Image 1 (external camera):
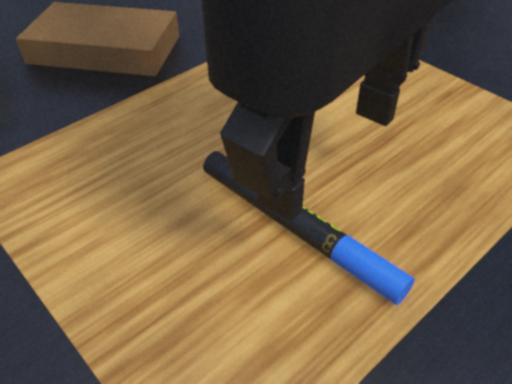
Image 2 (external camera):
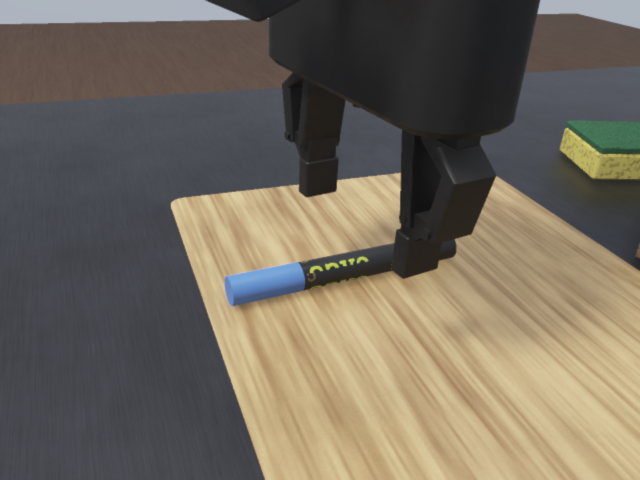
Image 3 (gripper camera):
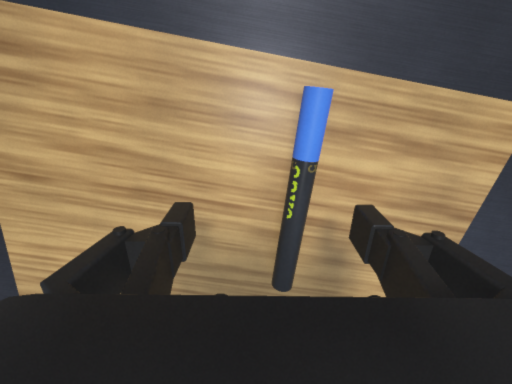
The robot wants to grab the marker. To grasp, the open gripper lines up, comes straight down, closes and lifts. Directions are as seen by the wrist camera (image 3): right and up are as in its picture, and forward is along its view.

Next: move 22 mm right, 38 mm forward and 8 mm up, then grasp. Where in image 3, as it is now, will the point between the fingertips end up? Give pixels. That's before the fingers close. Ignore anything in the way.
(302, 201)

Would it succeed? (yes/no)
yes
